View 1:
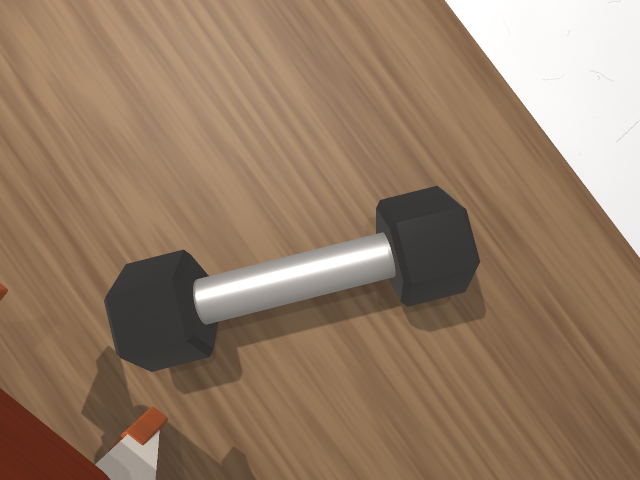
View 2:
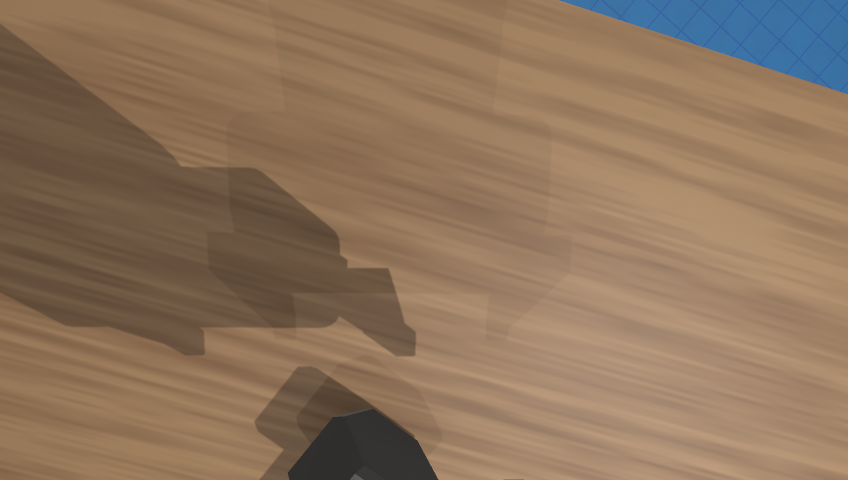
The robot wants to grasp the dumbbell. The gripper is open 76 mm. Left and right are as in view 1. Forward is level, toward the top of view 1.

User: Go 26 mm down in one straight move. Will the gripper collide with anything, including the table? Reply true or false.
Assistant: false
